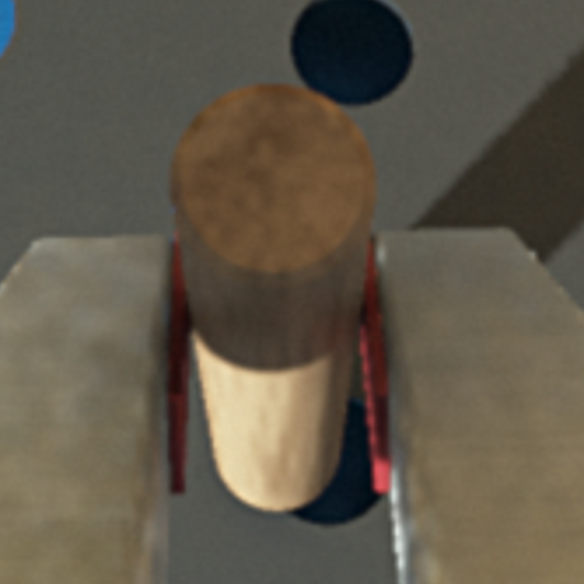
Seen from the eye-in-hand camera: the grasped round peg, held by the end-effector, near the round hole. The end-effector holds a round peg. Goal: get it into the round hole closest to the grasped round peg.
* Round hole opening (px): (327, 457)
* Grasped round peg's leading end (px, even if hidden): (277, 446)
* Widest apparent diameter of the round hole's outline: 135 px
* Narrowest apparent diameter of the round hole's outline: 131 px
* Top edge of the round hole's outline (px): (325, 390)
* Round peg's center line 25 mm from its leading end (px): (276, 382)
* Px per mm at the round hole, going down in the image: 15.8
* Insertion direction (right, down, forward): [0.05, 0.38, 0.92]
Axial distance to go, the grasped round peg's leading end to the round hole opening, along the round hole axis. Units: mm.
Can't tell exactly from nearly end-on: roughly 0 to 11 mm. A side view would help.
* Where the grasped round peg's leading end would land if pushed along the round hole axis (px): (277, 454)
